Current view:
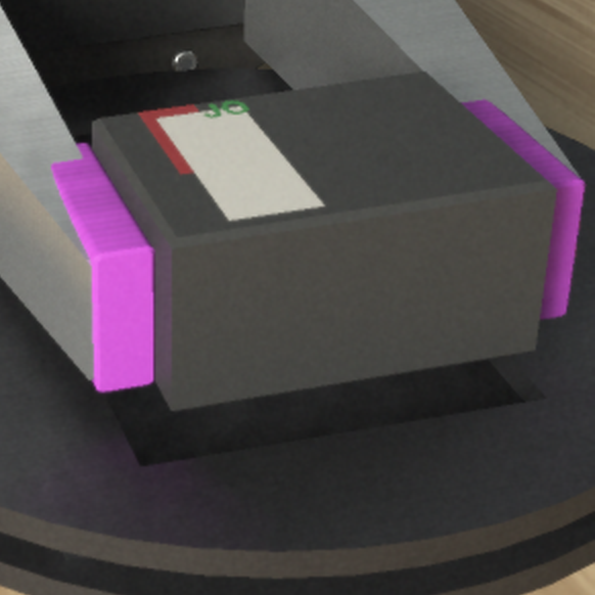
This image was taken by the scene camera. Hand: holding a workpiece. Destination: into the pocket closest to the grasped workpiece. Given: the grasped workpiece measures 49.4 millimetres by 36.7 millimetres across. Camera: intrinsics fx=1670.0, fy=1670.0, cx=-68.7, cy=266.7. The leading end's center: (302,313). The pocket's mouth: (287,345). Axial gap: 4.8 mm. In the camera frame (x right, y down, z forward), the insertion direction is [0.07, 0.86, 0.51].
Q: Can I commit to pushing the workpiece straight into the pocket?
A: Yes. It's lined up and straight, so slide it straight in.
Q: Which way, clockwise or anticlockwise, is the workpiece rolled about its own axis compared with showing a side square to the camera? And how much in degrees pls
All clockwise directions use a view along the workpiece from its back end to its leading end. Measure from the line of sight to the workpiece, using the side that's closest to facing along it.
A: anticlockwise, 22.7°
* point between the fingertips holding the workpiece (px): (341,288)
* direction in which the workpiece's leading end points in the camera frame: [0.07, 0.86, 0.51]
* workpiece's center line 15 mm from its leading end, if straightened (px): (308,218)
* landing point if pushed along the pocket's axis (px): (301,342)
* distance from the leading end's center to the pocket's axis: 2 mm
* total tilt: 0.2°
